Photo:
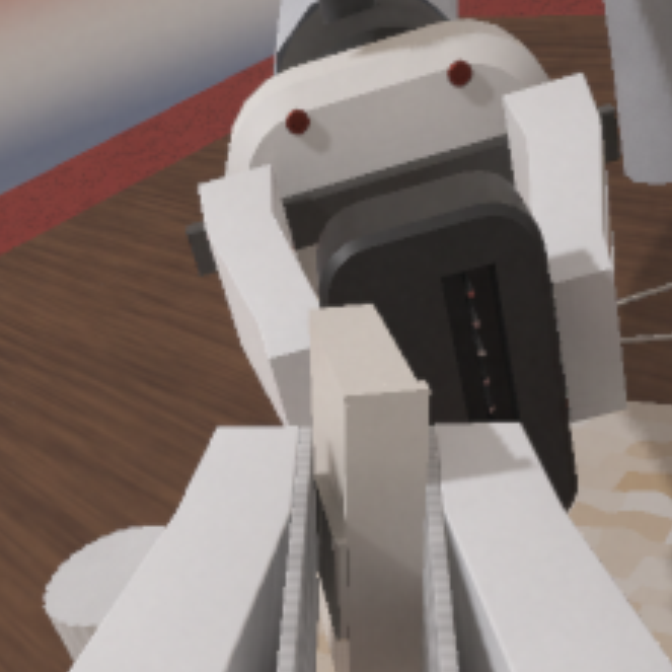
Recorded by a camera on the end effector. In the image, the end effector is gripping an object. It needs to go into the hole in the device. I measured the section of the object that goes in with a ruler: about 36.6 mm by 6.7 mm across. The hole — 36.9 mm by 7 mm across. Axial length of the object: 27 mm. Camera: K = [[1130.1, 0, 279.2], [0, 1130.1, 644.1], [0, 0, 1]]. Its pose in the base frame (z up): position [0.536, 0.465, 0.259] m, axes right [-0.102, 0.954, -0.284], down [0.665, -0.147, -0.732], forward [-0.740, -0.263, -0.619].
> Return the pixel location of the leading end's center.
x=343, y=468
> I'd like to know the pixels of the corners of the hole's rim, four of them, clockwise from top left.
x=440, y=277, x=494, y=262, x=535, y=507, x=487, y=519
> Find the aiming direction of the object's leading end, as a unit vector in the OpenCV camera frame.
[-0.10, -0.54, 0.83]
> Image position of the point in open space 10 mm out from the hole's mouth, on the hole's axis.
x=502, y=433
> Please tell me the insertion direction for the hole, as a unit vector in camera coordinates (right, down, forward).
[0.01, -0.60, 0.80]
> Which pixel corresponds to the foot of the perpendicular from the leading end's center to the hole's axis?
x=527, y=510
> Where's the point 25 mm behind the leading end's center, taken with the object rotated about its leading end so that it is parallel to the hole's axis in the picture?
x=354, y=593
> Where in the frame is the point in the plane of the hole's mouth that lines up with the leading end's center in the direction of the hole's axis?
x=335, y=362
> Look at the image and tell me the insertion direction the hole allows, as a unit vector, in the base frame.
[-0.99, -0.12, -0.06]
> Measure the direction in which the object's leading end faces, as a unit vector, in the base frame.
[-0.97, -0.23, -0.09]
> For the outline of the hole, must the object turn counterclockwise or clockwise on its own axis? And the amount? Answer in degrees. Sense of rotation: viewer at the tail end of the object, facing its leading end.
counterclockwise, 12.8°
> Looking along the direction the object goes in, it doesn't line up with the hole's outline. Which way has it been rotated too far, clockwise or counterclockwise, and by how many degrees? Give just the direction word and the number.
clockwise 12.8
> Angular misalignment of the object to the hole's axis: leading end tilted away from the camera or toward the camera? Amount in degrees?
away, 2.1°
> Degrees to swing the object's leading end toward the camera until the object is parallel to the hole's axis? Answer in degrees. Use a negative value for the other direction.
2.1
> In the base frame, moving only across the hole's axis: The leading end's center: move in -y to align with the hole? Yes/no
no
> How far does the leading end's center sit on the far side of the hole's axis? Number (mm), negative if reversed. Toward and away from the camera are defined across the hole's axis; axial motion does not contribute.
-10.8
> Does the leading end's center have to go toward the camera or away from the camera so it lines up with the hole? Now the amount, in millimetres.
away, 10.8 mm
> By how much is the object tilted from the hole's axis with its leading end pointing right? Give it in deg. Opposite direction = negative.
-6.9
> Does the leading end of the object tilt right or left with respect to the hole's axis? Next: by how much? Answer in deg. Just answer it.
left, 6.9°
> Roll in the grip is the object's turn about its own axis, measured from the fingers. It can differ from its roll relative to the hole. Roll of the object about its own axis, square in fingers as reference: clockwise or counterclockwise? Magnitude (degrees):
counterclockwise, 0.4°
